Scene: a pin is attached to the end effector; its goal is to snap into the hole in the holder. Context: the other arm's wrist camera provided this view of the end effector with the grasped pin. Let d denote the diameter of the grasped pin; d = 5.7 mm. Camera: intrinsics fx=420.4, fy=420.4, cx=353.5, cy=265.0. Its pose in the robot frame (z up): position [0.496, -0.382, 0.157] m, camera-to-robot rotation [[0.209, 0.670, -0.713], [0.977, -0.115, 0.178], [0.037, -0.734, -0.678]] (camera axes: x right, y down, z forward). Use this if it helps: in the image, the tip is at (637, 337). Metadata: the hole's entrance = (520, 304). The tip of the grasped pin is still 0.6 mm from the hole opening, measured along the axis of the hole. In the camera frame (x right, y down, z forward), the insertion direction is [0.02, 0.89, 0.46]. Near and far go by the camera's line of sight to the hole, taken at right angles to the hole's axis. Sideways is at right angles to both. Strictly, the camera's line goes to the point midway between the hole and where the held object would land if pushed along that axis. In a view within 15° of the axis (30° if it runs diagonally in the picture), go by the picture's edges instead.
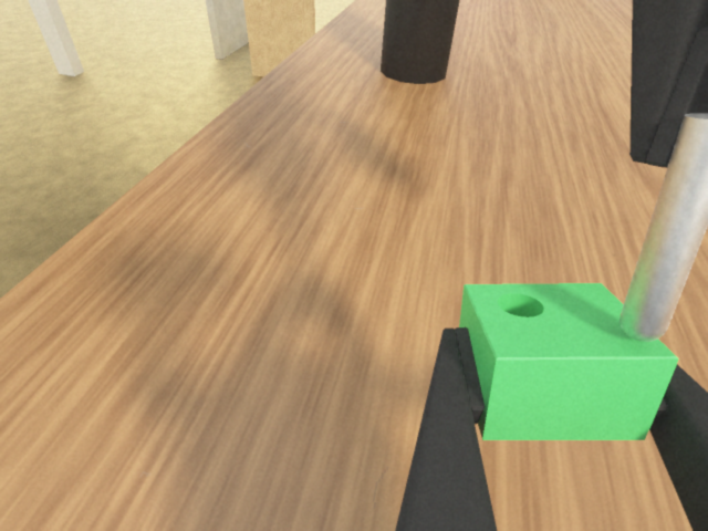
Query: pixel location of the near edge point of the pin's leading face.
(637, 342)

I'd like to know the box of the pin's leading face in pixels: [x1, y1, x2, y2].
[627, 331, 648, 342]

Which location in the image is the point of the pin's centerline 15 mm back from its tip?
(671, 241)

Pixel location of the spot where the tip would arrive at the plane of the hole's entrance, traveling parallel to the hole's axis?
(636, 340)

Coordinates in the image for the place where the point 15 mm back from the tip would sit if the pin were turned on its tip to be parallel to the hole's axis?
(671, 241)

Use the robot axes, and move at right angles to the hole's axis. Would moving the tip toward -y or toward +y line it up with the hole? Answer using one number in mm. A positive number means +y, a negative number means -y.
-10.8

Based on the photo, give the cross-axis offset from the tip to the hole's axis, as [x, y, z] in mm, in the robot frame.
[-12.1, -10.8, -3.4]

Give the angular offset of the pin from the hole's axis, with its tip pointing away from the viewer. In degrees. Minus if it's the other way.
0

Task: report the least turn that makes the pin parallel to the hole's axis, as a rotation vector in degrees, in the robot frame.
[0, 0, 0]

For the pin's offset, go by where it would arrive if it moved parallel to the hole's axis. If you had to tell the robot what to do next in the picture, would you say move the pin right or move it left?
I'd say move it left.

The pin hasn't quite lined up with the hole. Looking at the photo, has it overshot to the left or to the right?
It has overshot to the right.

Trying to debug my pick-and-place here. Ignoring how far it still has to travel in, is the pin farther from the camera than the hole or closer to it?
Closer

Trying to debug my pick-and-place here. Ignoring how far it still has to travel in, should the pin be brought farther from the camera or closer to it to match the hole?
Farther
